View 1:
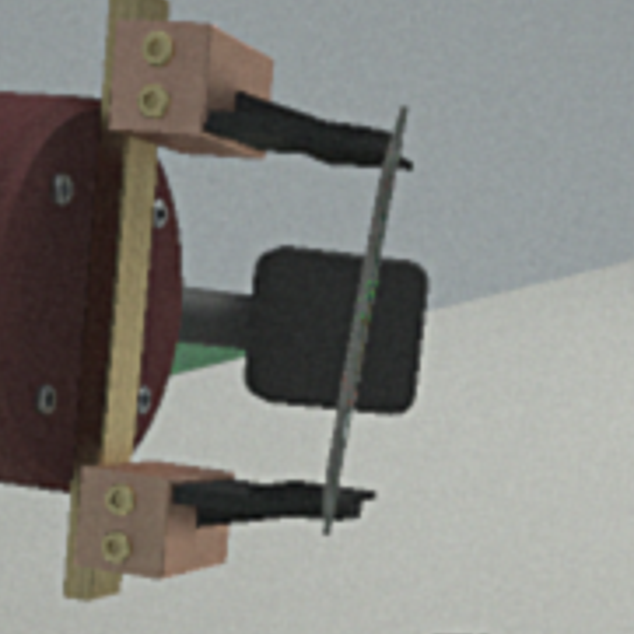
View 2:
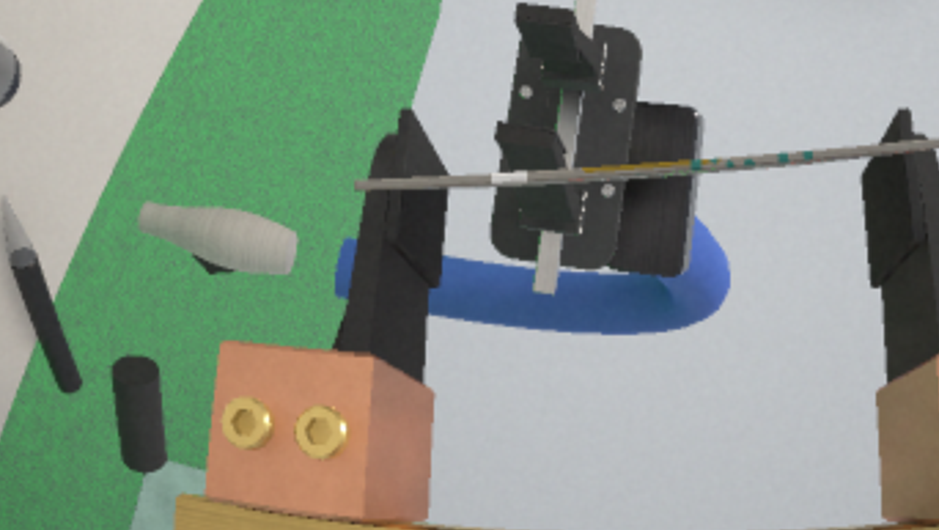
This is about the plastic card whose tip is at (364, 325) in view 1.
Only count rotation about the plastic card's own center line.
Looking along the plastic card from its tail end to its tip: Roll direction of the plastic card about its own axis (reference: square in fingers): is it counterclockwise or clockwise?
Counterclockwise
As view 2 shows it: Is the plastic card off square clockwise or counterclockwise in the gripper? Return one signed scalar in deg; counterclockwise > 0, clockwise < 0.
4
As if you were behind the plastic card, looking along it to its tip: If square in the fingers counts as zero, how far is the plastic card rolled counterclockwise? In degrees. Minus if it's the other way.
4
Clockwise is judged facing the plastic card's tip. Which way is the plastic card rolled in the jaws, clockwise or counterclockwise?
Clockwise
